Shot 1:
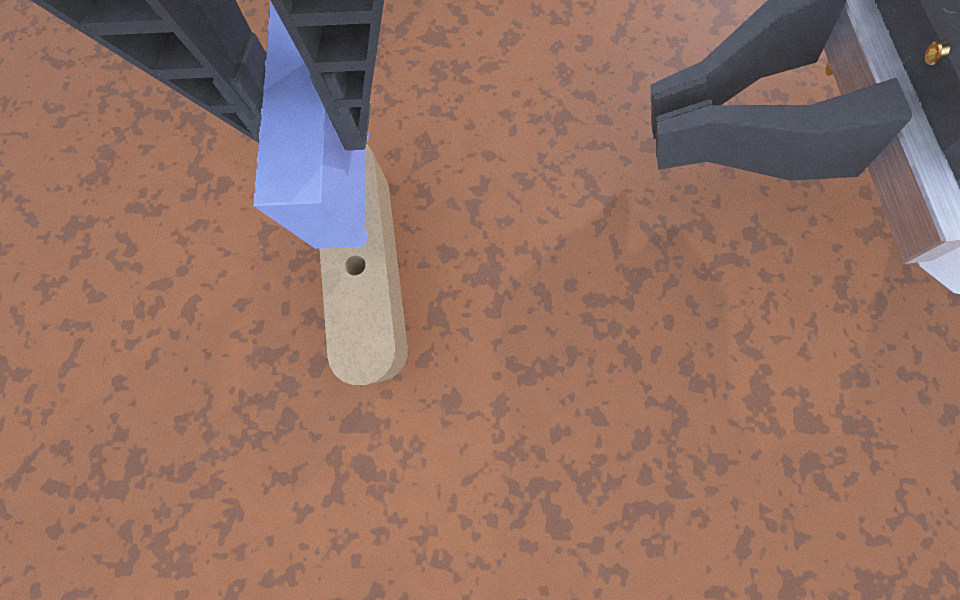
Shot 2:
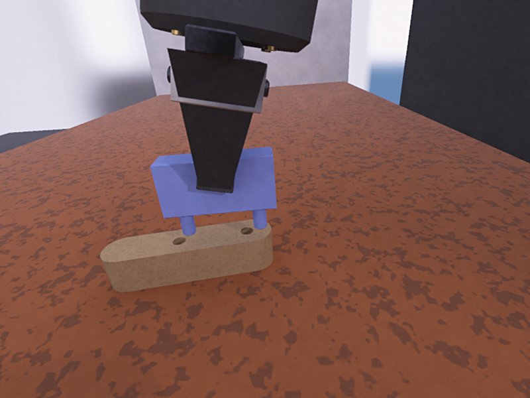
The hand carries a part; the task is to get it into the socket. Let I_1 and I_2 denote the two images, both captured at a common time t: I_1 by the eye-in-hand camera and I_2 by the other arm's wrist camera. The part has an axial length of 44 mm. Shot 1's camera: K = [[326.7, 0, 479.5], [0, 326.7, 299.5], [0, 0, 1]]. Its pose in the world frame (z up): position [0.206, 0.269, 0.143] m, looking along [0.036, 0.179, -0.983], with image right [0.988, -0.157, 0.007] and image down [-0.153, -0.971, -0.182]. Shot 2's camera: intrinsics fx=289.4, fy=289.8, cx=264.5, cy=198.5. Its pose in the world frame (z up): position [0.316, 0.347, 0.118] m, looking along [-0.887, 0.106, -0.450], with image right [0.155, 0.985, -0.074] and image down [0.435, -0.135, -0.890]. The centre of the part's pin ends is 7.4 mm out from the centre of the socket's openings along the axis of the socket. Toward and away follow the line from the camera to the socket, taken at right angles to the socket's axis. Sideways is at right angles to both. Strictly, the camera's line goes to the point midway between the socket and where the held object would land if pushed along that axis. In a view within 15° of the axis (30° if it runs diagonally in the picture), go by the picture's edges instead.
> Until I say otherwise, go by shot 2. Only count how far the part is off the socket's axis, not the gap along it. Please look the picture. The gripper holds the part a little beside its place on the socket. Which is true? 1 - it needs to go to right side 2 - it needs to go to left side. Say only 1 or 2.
2

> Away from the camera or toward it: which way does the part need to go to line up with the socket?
away

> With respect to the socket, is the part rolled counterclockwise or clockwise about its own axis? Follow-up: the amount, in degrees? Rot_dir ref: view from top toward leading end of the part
6 degrees clockwise

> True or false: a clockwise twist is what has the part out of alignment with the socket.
True
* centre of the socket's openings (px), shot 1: x=350, y=216
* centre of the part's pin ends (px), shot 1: x=358, y=185
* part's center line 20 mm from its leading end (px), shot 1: x=336, y=152
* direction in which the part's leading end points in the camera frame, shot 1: [-0.01, 0.18, 0.98]
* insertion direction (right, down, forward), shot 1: [-0.01, 0.18, 0.98]
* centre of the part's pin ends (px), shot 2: x=225, y=229
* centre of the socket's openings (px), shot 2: x=213, y=235
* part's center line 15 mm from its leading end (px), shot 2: x=221, y=206
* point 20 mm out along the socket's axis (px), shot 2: x=208, y=206
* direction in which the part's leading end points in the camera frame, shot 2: [0.07, 0.89, 0.45]
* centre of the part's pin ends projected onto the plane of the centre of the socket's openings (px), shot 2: x=226, y=240
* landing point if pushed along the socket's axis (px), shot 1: x=365, y=195

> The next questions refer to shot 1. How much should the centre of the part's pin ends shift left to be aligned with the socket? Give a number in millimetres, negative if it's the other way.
+9.6
